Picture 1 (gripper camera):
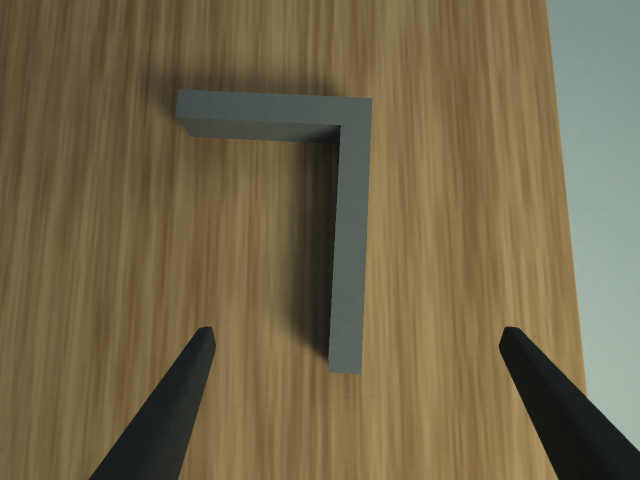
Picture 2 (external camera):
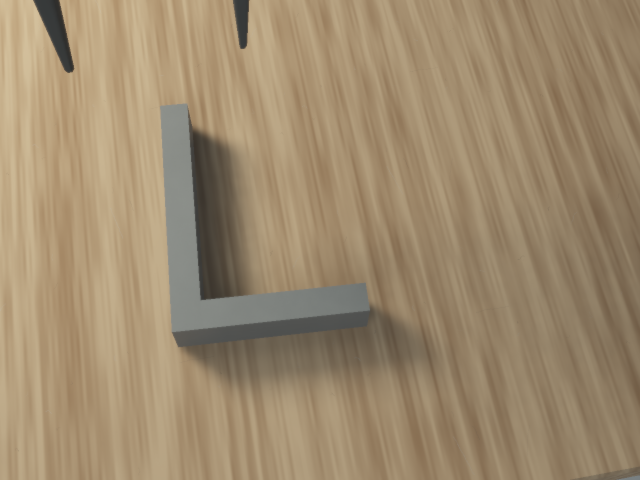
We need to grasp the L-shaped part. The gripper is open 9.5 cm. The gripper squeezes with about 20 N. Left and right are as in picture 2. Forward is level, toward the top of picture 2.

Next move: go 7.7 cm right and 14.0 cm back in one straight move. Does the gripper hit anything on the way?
No
